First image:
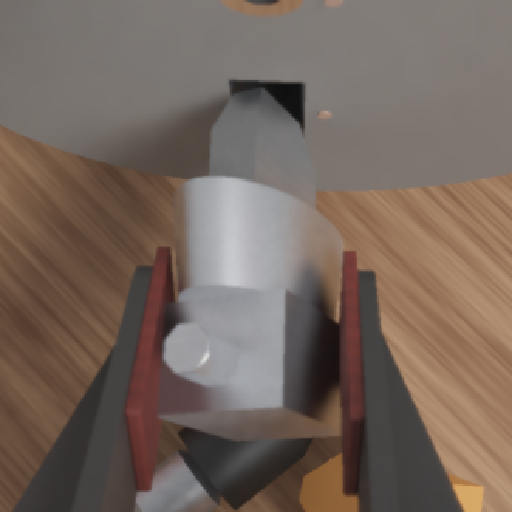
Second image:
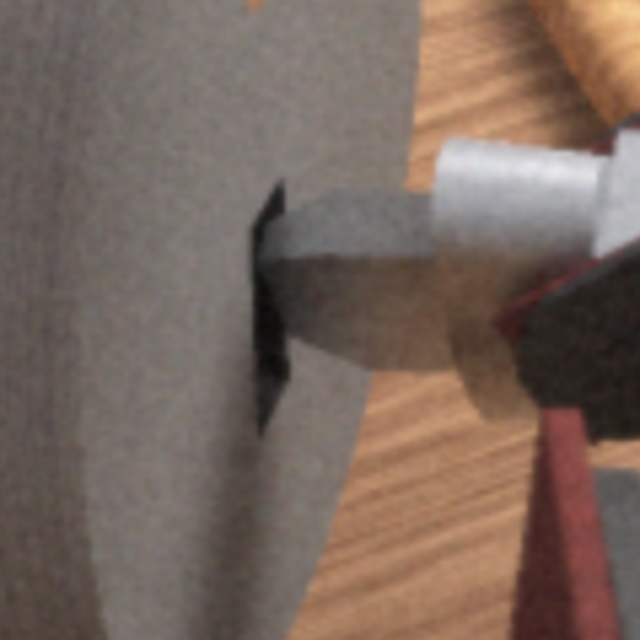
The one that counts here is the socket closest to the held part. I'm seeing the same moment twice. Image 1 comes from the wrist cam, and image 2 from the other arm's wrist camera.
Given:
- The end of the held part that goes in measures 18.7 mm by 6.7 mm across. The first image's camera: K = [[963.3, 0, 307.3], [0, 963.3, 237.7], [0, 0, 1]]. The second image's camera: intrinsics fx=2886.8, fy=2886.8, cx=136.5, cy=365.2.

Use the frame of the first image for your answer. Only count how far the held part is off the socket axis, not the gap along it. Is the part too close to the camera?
Yes.
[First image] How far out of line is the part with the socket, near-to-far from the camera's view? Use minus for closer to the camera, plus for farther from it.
-3 mm
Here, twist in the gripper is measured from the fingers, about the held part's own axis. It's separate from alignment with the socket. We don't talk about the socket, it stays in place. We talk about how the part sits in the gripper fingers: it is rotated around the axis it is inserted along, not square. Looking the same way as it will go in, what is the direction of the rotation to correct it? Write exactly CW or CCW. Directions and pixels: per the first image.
CW
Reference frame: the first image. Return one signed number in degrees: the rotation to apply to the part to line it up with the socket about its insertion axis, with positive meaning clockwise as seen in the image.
25
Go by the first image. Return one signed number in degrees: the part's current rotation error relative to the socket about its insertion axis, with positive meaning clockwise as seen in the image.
-25
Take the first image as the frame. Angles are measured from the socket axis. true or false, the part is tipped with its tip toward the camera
false
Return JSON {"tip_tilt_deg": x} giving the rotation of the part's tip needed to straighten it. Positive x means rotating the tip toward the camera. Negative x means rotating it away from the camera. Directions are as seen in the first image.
{"tip_tilt_deg": 6}
